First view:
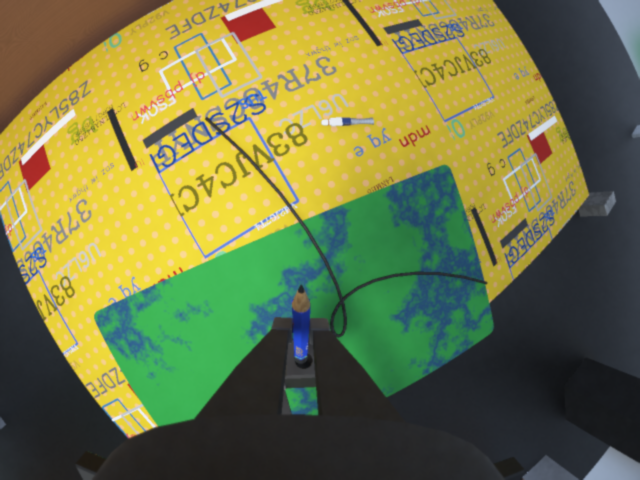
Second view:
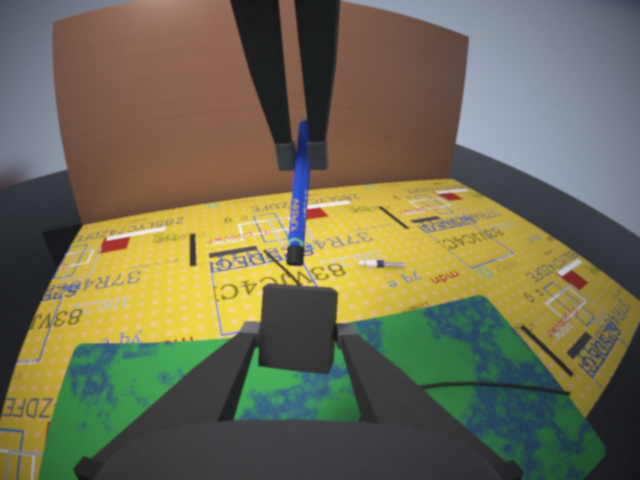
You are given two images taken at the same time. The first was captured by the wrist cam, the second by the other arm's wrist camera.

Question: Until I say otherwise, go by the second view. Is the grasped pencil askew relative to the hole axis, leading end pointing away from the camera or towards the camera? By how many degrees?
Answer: 0°
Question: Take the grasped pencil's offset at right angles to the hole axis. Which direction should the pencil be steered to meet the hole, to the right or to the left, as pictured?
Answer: It should be steered to the right.
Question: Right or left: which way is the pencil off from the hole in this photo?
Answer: It's off to the left.
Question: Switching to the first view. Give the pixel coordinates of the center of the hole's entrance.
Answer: [303, 360]
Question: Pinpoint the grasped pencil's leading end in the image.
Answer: [300, 357]
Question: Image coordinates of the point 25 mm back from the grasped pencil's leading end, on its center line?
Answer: [300, 347]
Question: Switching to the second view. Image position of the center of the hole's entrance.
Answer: [297, 285]
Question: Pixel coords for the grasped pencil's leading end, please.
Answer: [294, 265]
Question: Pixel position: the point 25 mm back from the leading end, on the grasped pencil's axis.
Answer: [297, 222]
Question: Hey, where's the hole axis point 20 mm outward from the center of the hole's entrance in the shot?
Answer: [300, 250]
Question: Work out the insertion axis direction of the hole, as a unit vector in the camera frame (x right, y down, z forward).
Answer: [-0.06, 0.98, -0.19]
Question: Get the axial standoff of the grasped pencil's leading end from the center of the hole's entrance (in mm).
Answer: 11.2
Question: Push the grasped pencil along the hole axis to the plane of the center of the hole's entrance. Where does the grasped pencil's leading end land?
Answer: [293, 285]
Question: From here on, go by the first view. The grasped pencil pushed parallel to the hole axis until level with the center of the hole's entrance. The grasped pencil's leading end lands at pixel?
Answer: [300, 361]
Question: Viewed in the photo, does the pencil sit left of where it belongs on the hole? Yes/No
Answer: Yes
